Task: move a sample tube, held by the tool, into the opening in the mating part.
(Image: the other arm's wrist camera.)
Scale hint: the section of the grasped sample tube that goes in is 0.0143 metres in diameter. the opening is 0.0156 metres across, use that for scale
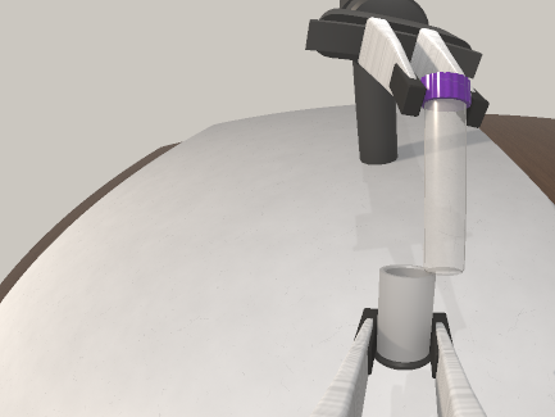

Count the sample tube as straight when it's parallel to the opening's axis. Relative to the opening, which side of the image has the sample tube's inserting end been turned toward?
Right

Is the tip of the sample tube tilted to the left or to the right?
The tip is tilted to the right.

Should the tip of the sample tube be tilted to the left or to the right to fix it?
The tip should be tilted to the left.

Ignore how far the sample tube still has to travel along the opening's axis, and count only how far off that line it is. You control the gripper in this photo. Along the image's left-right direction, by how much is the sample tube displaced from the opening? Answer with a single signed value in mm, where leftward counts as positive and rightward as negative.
-12.6 mm

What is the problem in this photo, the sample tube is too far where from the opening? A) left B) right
B

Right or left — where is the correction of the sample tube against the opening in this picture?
Left
